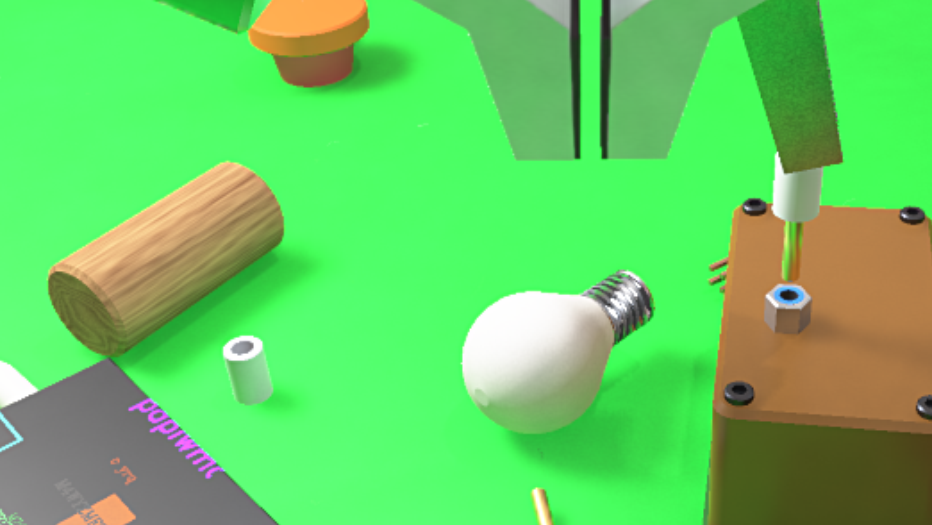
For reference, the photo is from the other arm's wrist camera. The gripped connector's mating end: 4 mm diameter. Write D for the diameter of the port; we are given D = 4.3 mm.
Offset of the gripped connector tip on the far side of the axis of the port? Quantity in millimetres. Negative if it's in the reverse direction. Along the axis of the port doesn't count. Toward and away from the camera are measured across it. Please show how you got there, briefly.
Bottom at (790, 278), port at (789, 295)
Gap along the axis ≈ 4.7 mm
Pushed straight in, it lands at (788, 295)
Its miss has a component of 0.3 px nearer to the camera
Scale that way ≈ 2.6 px/mm
Offset = 0.3 / 2.6 = 0.1 mm
Answer: -0.1

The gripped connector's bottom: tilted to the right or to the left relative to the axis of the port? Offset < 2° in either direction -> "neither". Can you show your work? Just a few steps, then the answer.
Bottom at (790, 278)
20 mm back along its center line: (796, 201)
If it were straight, that would be at (796, 201)
The difference has a component of 0.2 px to the right
At about 4.75 px/mm, that's 0.2 / 4.75 = 0.0 mm
Its back end leans asin(0.0 / 20) = 0° that way
Answer: neither
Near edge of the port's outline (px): (788, 300)
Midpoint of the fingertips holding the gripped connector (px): (811, 143)
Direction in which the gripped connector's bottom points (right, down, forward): [0.03, 0.80, 0.59]
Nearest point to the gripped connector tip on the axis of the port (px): (790, 278)
